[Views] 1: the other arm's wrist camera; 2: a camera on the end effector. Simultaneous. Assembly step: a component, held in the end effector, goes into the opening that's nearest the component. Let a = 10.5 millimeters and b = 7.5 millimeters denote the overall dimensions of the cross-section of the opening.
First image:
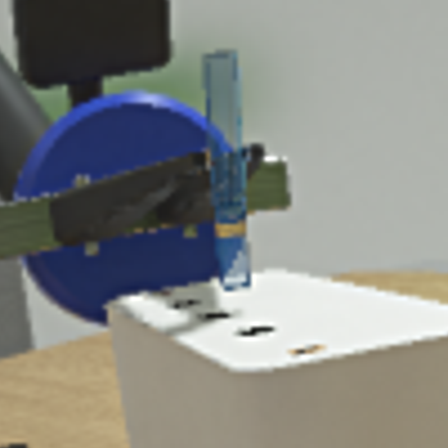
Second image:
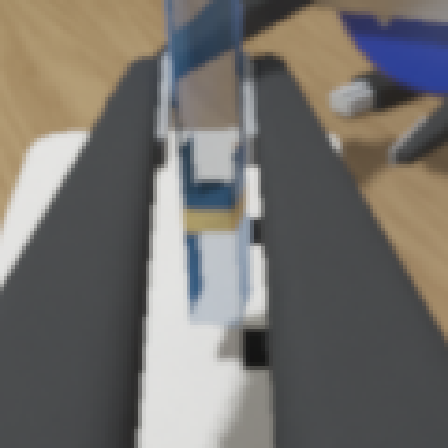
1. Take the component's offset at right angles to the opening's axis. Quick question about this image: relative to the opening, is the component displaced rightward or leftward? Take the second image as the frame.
It's displaced leftward.

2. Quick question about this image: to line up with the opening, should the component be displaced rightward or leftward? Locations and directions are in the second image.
It should be displaced rightward.

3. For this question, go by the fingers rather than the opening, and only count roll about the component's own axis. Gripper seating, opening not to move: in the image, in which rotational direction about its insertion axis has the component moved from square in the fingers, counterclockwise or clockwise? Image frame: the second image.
Clockwise

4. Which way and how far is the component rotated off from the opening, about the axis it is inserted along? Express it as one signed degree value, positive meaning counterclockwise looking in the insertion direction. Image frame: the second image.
-11°

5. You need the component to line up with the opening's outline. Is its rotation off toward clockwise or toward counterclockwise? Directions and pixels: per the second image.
It's off toward clockwise.

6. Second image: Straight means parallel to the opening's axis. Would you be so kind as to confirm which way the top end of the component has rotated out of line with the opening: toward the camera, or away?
Away

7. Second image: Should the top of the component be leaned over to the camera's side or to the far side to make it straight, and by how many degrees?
To the camera's side, 3 degrees.

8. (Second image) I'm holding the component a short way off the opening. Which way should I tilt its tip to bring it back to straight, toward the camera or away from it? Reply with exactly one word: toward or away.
away

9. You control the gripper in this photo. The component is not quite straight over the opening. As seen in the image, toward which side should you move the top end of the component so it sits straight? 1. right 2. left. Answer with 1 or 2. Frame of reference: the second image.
1
